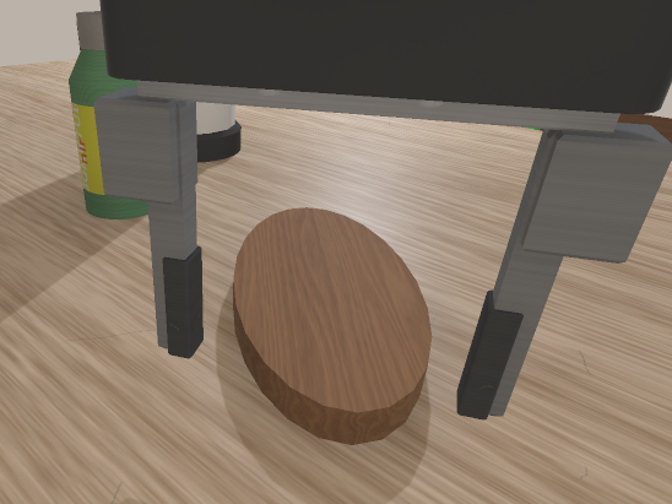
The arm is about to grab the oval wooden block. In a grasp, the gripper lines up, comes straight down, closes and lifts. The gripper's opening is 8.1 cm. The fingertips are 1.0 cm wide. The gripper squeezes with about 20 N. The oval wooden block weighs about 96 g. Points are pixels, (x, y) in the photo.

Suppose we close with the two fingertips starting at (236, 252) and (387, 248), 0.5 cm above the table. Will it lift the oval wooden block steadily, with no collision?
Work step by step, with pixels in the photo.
Way in: clear.
The fingers overlap it by 0.9 cm from their tips.
Width at the pads: 6.8 cm
Once gripped, the pads press on it about 15° from head-on.
Weight: about 96 g
Center of mass: (323, 293), 5.2 cm horizontally from the middle of where it's gripped
The pads can hold that.
Answer: Yes
